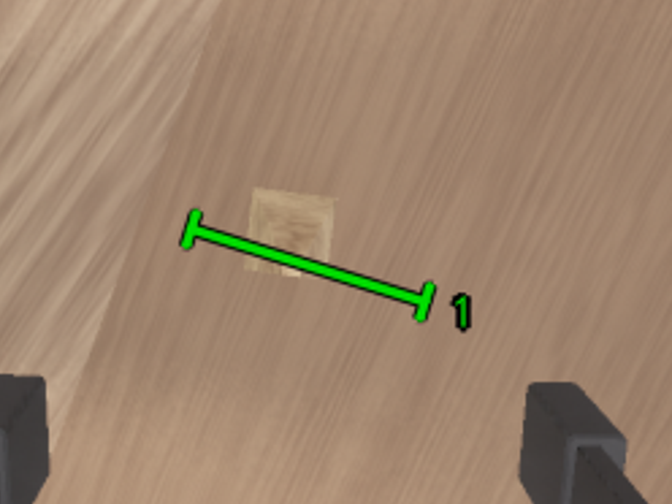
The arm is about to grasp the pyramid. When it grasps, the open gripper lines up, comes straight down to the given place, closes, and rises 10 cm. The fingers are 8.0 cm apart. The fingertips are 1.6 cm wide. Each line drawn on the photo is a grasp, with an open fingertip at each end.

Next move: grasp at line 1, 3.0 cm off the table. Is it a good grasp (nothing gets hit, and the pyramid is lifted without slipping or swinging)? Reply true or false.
true
